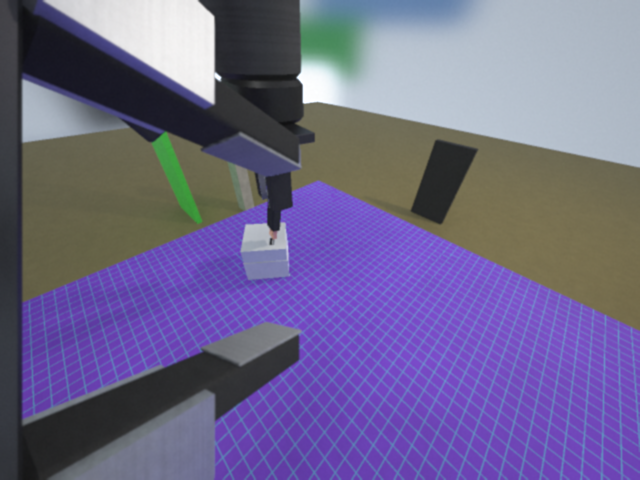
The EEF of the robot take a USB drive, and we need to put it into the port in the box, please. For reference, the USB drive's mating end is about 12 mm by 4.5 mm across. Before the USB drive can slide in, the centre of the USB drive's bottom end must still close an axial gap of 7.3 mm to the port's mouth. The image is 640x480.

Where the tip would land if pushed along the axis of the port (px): [273, 241]
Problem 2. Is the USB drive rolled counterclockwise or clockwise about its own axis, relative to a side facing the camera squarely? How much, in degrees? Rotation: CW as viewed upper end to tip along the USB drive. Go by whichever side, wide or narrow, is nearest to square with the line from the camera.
Unclear from this view: probably between 4 degrees counterclockwise and 40 degrees counterclockwise. I'd look again from closer, or from another side.
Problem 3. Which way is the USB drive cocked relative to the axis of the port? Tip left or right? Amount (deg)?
Left, 9 degrees
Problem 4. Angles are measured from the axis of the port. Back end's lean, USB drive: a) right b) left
a
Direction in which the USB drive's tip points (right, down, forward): [-0.16, 0.78, 0.60]
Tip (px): [273, 236]
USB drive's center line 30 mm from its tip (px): [274, 213]
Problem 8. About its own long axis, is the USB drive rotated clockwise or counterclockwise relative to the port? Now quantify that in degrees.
Unclear from this view: somewhere between 5 degrees counterclockwise and 41 degrees counterclockwise. I'd look again from closer, or from another side.
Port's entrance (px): [271, 241]
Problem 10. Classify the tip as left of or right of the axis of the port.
Right
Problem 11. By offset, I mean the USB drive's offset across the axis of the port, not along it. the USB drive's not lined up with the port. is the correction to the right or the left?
to the left
